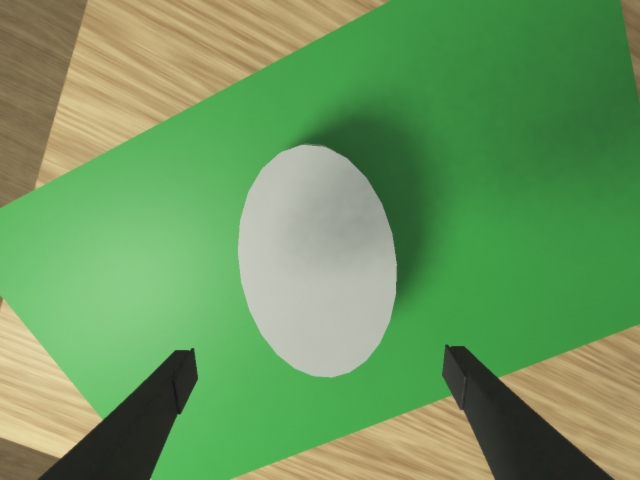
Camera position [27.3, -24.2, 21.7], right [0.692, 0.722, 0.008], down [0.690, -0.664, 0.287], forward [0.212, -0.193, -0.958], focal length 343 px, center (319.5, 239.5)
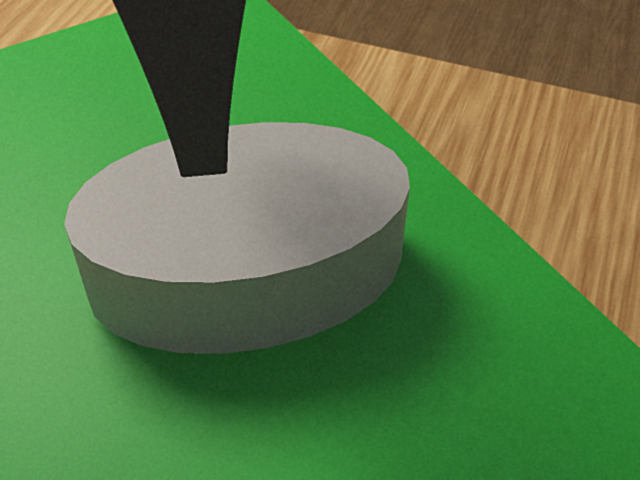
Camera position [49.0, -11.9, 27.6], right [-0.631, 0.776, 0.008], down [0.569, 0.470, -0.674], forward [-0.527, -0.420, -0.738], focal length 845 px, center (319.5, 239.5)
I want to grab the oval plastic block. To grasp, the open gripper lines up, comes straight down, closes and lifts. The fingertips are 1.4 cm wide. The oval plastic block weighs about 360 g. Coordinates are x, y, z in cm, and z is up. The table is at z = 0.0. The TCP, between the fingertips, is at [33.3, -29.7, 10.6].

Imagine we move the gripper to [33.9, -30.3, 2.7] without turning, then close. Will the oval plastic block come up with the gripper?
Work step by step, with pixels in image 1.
Open fingertips: [240, 293] and [395, 291]
Their height above the table: 2.7 cm
Way in: clear.
The fingers overlap it by 1.7 cm from their tips.
Width at the pads: 8.3 cm
Once gripped, the pads press on it about 5° from head-on.
Weight: about 360 g
Center of mass: [318, 259], 1.9 cm horizontally from the middle of where it's gripped
The pads can hold that.
Answer: Yes.
